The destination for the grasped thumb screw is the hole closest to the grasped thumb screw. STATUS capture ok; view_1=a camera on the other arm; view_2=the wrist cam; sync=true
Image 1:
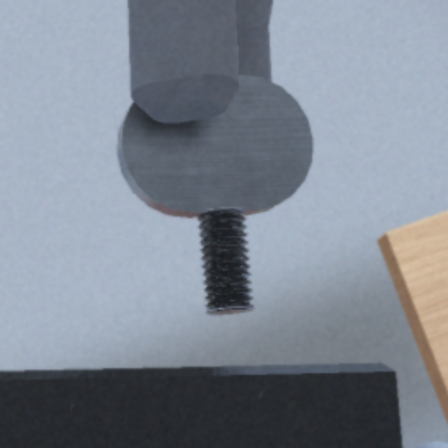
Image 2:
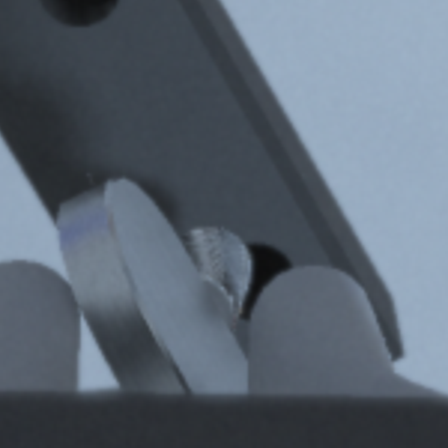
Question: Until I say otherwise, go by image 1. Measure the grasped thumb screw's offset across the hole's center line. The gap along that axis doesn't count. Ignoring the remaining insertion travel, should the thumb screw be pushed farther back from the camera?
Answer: Yes.

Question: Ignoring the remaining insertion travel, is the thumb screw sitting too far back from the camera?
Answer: No.

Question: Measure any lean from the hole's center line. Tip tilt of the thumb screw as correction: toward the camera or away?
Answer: As correction, the tip should be tilted 5° toward the camera.

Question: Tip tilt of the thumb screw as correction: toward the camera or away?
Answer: As correction, the tip should be tilted 5° toward the camera.

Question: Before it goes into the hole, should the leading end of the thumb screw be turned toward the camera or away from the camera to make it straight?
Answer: toward

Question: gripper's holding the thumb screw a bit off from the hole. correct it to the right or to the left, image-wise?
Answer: to the right

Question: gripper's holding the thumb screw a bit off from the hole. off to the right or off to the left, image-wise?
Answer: to the left
